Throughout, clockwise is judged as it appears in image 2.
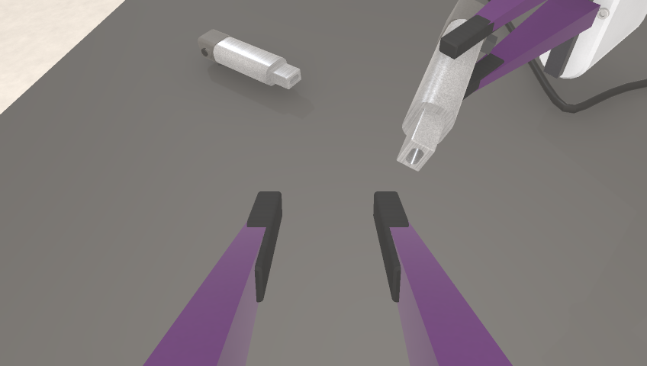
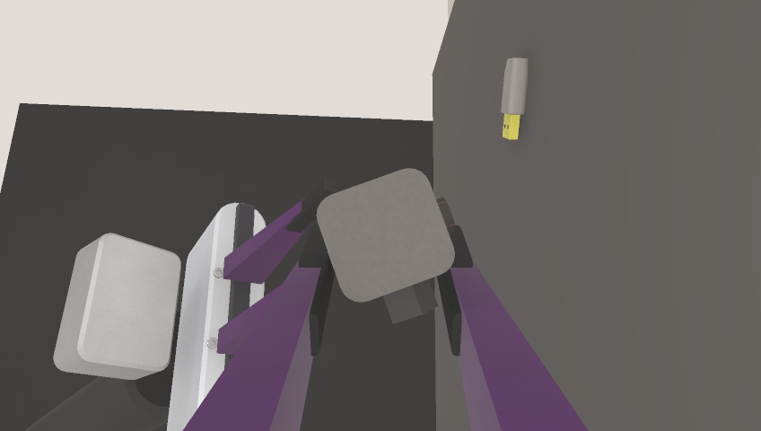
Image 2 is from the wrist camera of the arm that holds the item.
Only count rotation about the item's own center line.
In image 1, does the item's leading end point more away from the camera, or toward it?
toward
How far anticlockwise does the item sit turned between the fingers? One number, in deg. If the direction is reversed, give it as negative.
20
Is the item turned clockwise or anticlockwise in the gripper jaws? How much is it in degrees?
anticlockwise, 20 deg
